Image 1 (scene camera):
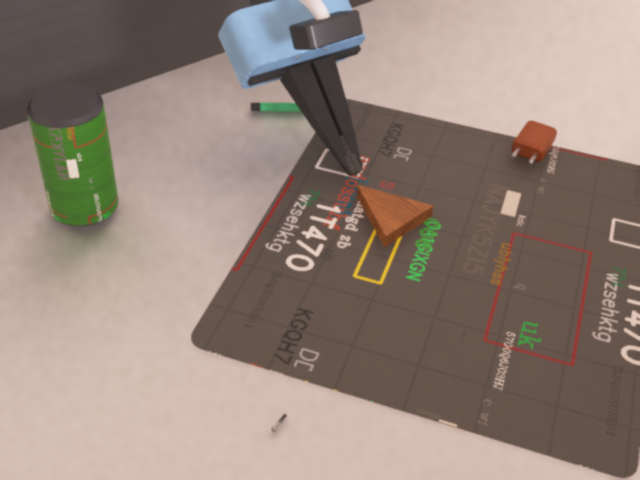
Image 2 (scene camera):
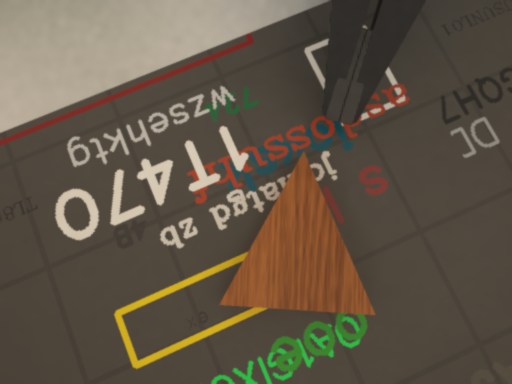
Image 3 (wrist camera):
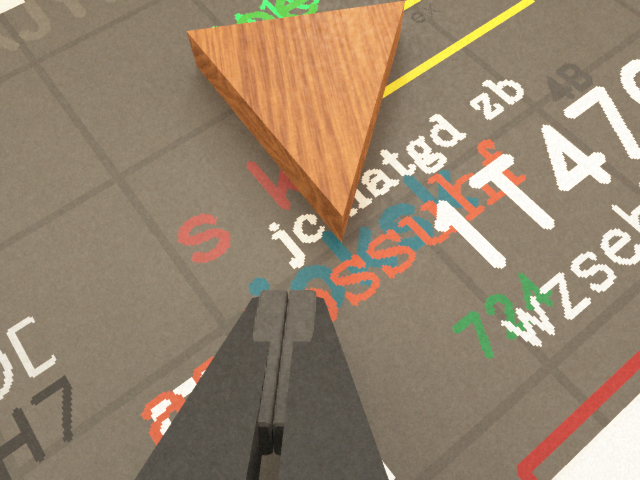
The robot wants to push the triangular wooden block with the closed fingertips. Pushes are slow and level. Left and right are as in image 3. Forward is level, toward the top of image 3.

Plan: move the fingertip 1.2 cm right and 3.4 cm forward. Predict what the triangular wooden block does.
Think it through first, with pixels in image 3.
The push goes from (288, 303) to (337, 183).
In image 3, it goes mostly up.
The center of mass is at (311, 91). Projected to the push's height, it's at (310, 86).
The push's line passes right of the center of mass.
Pushing up, right of the center of mass, turns it counterclockwise.
Answer: It slides, and turns counterclockwise by about 15° (seen from above).

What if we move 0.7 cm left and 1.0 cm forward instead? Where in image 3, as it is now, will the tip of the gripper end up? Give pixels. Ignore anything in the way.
(263, 264)

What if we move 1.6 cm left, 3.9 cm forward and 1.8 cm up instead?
(221, 126)

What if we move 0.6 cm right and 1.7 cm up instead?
(311, 274)

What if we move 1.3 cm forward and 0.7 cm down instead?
(291, 264)
